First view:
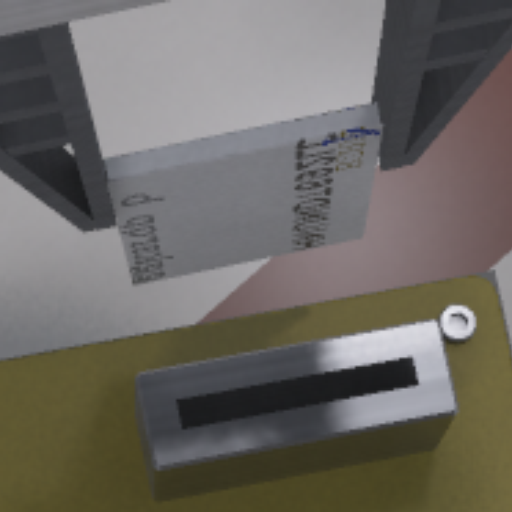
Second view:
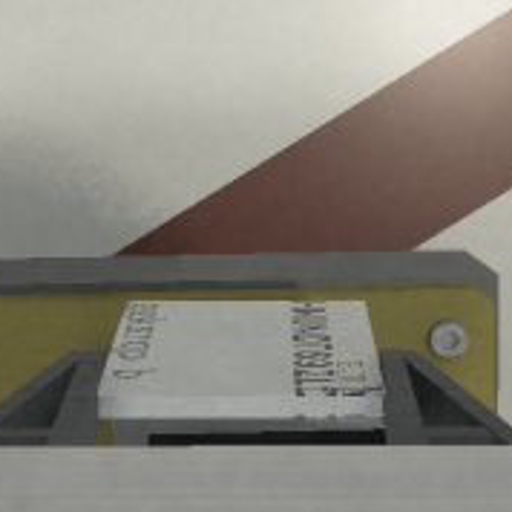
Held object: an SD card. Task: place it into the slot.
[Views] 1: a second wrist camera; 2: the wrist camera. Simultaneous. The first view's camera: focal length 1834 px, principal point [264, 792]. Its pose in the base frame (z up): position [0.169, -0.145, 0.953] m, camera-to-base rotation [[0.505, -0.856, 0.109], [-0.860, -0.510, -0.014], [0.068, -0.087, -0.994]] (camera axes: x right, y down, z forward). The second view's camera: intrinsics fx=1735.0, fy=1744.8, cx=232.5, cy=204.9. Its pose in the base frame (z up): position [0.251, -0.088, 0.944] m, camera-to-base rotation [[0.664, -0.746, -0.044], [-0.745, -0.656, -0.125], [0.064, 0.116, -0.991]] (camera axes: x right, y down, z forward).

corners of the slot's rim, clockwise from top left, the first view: [176, 399], [412, 356], [419, 385], [182, 429]
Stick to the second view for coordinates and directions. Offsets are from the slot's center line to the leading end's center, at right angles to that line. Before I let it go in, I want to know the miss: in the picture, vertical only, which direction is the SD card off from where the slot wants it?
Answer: Up
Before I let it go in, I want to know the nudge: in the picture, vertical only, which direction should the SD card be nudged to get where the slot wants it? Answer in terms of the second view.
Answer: Down
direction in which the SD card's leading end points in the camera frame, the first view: [0.00, 0.00, 1.00]
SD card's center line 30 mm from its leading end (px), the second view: [241, 398]
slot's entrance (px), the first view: [298, 392]
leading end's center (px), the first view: [246, 252]
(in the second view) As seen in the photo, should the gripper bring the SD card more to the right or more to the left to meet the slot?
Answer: It should bring it more to the right.
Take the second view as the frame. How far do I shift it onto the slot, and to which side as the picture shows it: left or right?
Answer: 3 mm to the right
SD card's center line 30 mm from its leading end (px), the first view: [242, 149]
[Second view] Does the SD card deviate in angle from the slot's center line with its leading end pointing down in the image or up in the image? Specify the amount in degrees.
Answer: up, 4°
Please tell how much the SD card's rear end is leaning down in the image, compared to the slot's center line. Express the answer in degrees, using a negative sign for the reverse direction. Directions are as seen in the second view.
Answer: +4
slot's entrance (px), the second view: [269, 446]
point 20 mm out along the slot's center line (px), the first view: [316, 326]
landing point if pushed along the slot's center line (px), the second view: [244, 306]
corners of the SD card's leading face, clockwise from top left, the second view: [127, 301], [364, 300], [364, 320], [127, 321]
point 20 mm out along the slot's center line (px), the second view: [288, 501]
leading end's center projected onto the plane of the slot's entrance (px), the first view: [245, 261]
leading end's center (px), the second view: [245, 310]
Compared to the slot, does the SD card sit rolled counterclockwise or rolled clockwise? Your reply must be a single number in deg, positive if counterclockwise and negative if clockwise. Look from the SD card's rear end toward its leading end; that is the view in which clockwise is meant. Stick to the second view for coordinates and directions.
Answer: 0
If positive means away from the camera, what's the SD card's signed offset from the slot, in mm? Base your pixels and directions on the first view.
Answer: +12 mm
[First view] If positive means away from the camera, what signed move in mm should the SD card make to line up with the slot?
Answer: -12 mm
